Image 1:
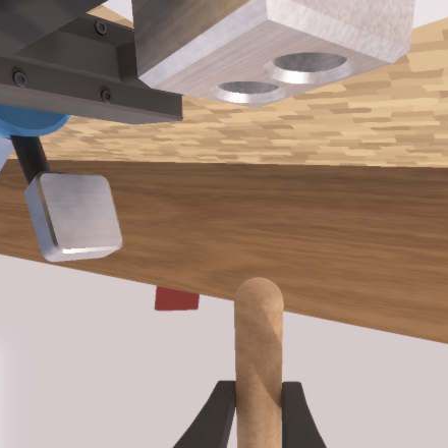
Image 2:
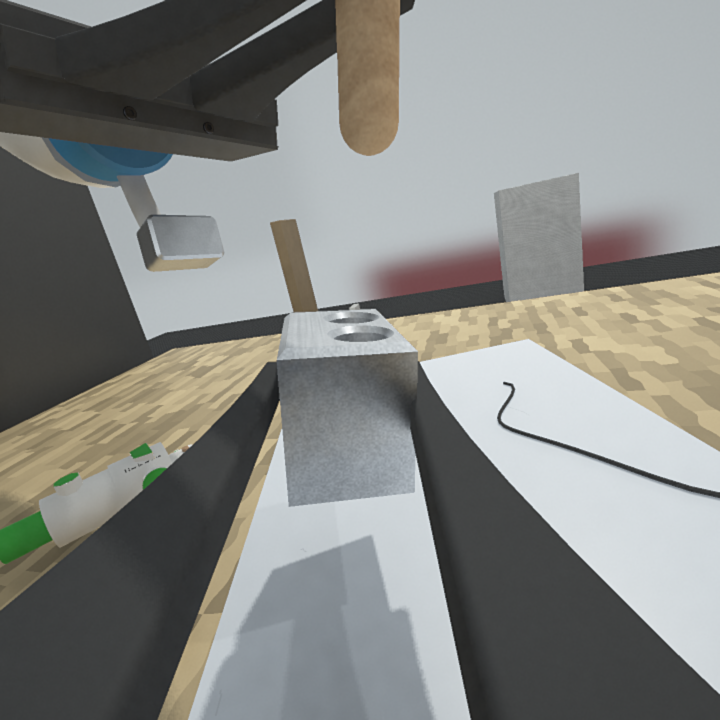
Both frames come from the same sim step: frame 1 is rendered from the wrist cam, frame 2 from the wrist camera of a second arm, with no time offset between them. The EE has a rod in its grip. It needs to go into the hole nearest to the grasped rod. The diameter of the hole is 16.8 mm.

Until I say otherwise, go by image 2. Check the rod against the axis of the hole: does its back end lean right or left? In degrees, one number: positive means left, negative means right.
-0.1

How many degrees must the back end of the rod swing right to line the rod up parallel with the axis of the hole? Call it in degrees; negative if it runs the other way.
-0.1

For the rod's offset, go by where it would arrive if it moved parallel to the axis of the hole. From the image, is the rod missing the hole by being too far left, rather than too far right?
No

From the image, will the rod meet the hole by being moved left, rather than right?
Yes
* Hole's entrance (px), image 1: [248, 93]
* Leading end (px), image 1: [258, 278]
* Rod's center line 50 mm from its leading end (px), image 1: [258, 419]
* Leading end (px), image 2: [369, 154]
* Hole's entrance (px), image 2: [360, 333]
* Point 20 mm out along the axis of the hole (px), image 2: [359, 266]
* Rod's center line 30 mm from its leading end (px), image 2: [367, 23]
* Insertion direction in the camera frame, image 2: [0.02, 0.96, 0.28]
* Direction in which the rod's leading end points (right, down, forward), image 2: [0.02, 0.96, 0.28]
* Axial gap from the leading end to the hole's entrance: 4.96 cm
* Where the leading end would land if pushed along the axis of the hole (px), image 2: [371, 332]
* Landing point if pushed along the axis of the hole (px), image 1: [258, 95]
